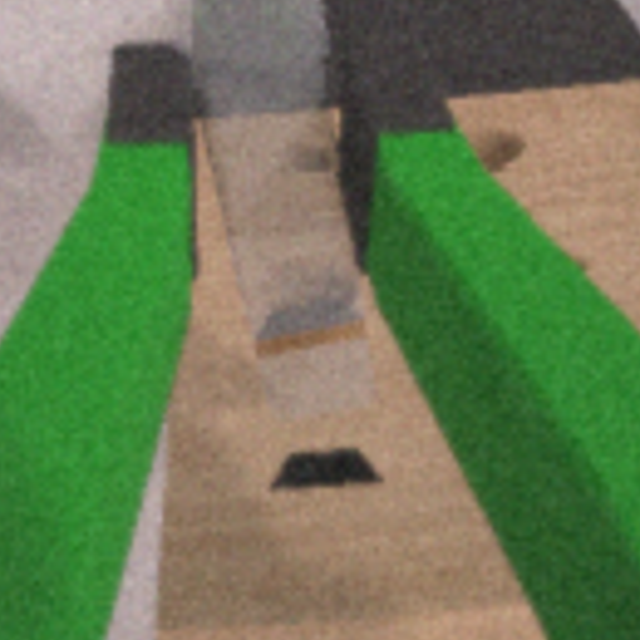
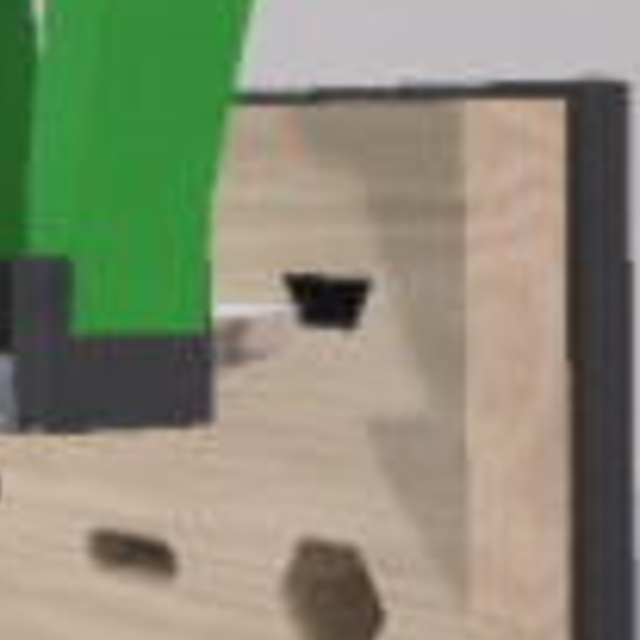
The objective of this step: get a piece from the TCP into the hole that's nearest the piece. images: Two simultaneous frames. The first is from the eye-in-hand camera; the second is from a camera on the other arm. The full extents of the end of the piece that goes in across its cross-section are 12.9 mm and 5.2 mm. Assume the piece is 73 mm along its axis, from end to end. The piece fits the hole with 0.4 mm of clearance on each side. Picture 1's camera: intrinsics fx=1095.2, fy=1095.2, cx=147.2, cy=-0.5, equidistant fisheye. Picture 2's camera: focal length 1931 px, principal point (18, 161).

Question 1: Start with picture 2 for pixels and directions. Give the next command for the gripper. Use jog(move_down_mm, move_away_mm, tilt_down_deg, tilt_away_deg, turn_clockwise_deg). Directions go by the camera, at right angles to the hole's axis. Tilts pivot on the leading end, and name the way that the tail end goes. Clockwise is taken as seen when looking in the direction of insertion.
jog(-1.9, -0.3, -6, 6, 3)
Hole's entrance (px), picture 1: (325, 468)
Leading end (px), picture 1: (323, 402)
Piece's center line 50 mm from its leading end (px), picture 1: (247, 31)
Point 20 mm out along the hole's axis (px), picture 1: (322, 357)
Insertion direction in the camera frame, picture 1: [0.11, 0.90, 0.41]
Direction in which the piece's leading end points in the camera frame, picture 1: [0.23, 0.92, 0.32]
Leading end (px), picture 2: (266, 325)
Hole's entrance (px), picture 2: (326, 302)
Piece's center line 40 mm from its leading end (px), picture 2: (31, 389)
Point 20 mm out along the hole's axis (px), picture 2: (207, 314)
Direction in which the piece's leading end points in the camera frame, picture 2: [0.69, -0.10, 0.72]
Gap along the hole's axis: 10.4 mm
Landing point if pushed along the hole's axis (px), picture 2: (326, 318)
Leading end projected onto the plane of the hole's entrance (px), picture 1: (324, 457)
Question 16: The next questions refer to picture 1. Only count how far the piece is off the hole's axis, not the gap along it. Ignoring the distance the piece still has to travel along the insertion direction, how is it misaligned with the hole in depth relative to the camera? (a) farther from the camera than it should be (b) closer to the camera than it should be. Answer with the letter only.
a
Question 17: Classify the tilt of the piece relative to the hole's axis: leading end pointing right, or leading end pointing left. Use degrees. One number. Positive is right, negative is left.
7
